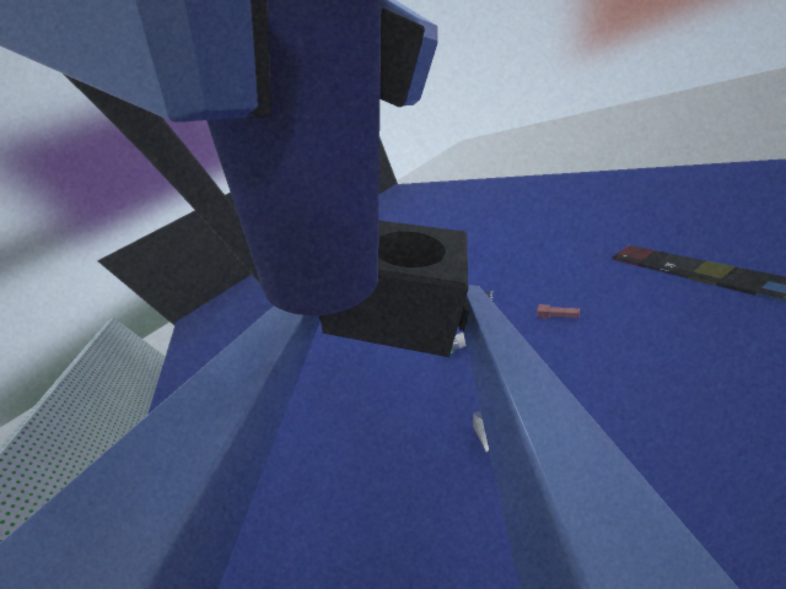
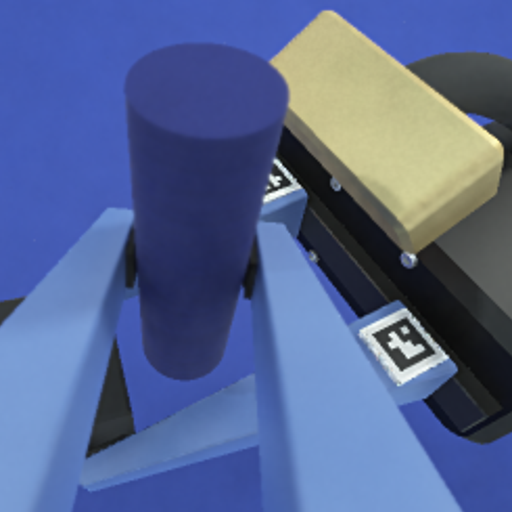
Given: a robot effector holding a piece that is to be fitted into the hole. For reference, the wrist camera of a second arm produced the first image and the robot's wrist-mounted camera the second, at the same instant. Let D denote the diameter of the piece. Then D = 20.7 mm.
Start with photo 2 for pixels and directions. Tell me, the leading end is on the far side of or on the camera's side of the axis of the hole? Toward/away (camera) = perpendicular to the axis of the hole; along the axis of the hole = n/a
Camera's side
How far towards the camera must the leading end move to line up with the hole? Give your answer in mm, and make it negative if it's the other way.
-10
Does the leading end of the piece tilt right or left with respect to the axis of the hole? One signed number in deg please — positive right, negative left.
0
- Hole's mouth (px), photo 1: (408, 247)
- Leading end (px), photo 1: (322, 277)
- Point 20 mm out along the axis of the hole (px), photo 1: (415, 173)
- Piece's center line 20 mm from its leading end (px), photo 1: (305, 160)
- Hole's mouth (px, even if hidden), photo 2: (60, 340)
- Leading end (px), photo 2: (184, 340)
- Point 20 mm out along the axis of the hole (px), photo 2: (44, 300)
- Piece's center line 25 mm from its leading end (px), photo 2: (189, 284)
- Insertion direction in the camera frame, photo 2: [-0.05, 0.60, 0.79]
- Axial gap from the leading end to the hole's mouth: 8 mm
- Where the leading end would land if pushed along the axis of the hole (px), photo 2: (182, 354)
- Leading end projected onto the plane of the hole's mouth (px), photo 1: (327, 308)
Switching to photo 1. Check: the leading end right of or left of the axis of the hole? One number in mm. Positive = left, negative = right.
+19
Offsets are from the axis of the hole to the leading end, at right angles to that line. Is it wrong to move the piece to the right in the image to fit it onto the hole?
No
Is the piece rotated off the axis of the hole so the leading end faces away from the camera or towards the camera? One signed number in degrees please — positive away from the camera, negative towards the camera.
0
